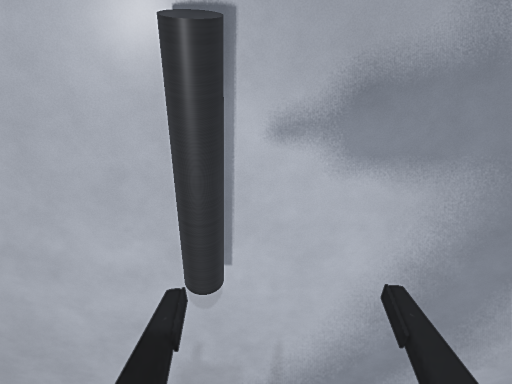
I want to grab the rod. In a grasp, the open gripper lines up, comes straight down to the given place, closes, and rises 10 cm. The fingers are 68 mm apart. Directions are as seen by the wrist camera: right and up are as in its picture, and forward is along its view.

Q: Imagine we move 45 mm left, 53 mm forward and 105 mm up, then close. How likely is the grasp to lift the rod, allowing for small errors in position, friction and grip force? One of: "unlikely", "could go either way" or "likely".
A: likely
